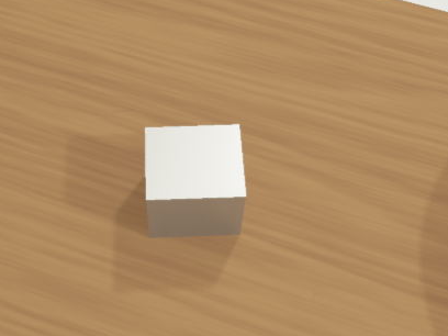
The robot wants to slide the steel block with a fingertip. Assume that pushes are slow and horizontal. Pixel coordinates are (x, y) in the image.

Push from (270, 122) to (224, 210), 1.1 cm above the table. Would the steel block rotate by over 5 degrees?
Yes.

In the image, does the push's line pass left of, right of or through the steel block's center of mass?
Right of it

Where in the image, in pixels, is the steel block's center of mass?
(193, 182)
